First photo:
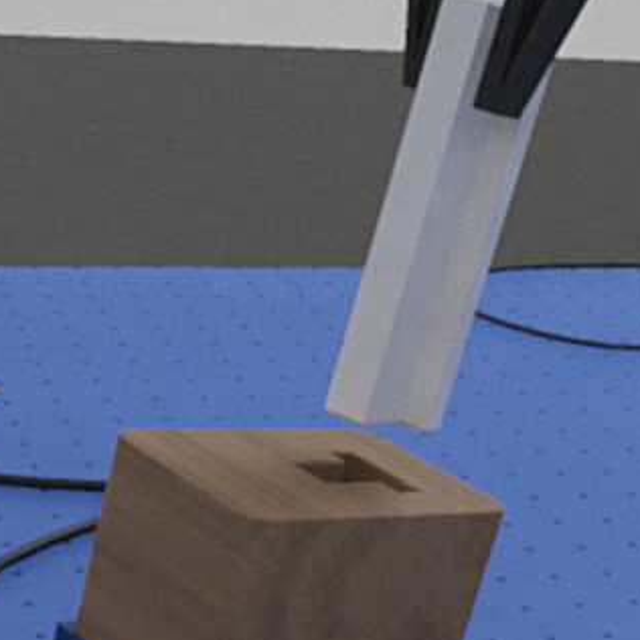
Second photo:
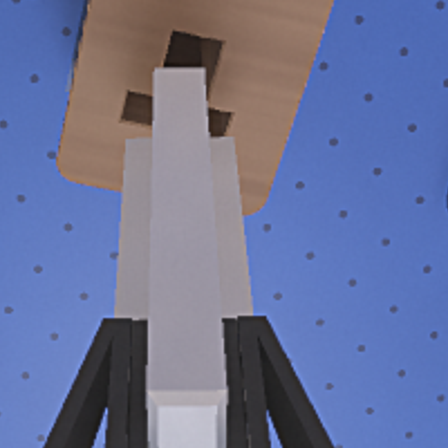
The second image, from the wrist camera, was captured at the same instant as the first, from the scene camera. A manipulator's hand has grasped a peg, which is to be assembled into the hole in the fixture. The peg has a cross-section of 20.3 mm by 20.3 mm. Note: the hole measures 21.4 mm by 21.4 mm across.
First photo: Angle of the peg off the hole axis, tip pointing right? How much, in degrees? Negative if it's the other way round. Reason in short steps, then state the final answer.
Tip at [369, 418]
50 mm back along its center line: [443, 168]
If it were straight, that would be at [439, 168]
The difference has a component of 3.9 px right
At about 5.33 px/mm, that's 3.9 / 5.33 = 0.7 mm
Its rear end leans asin(0.7 / 50) = 1° that way, so its tip points left
=> -1
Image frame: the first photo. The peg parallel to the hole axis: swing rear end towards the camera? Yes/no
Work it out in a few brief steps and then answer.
If it were straight, the peg would be seen about 76° from end-on
It's seen about 78° from end-on
Its rear end leans 78 - 76 = 2° away from the camera, so its tip points towards the camera
=> yes
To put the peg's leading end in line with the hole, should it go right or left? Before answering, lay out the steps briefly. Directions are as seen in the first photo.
Tip at [369, 418], hole at [348, 471]
Gap along the axis ≈ 11.7 mm
Pushed straight in, it lands at [353, 473]
Its miss has a component of 5.2 px right
Scale that way ≈ 5.01 px/mm
Offset = 5.2 / 5.01 = 1.0 mm
=> left
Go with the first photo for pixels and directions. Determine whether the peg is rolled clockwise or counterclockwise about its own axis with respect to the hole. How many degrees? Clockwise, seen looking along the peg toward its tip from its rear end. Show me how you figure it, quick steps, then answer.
Across its tip, its midline runs from [332, 403] to [406, 434]
Matched to the hole, that would run from [339, 403] to [399, 434]
So it's rolled about 14° counterclockwise
=> counterclockwise, 14 deg
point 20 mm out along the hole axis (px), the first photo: [375, 376]
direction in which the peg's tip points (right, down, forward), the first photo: [-0.26, 0.91, 0.32]
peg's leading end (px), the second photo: [179, 113]
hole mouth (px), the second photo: [184, 85]
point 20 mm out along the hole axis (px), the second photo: [186, 134]
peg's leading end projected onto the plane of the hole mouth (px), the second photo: [179, 86]
